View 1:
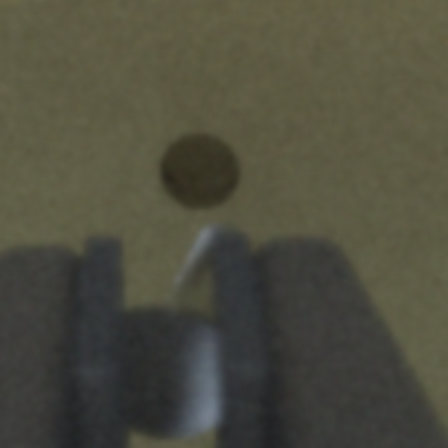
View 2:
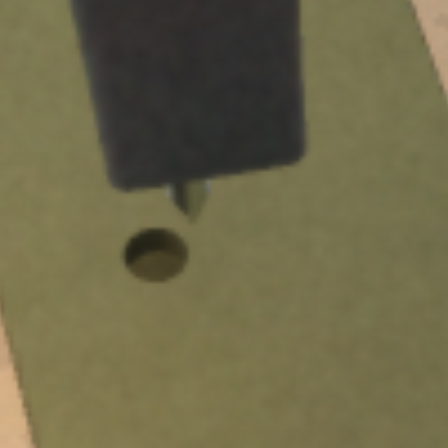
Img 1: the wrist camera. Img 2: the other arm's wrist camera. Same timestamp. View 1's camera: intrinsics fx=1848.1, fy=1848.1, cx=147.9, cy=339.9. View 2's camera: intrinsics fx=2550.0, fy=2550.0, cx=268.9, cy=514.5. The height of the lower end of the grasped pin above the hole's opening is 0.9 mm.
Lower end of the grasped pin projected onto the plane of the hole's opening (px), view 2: (193, 226)
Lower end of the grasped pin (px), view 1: (234, 225)
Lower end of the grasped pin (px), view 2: (193, 220)

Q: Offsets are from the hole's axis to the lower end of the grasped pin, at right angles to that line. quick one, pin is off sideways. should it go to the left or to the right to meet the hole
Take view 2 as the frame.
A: to the left

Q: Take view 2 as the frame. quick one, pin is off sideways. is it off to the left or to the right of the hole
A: to the right
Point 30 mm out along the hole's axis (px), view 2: (138, 43)
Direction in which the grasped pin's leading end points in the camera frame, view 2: [0.04, 0.38, 0.93]

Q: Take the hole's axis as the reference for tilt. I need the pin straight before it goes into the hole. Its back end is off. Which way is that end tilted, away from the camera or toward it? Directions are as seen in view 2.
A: Toward the camera.
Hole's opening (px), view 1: (199, 172)
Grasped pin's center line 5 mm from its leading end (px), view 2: (189, 192)

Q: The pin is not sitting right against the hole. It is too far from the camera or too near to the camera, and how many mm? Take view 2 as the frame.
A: Too far from the camera, by 2.8 mm.

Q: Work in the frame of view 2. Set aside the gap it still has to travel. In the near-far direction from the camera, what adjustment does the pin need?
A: Move it nearer the camera.
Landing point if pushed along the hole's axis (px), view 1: (235, 220)
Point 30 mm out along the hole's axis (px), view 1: (163, 341)
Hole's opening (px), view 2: (156, 254)
